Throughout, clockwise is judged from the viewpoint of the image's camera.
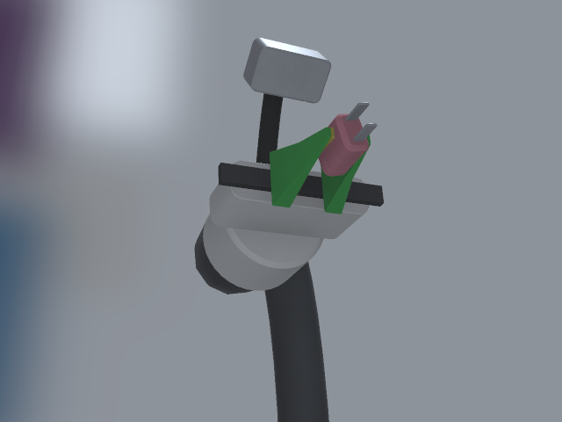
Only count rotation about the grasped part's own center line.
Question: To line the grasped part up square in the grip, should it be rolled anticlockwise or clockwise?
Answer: clockwise

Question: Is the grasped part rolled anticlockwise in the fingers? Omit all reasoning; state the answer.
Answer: yes
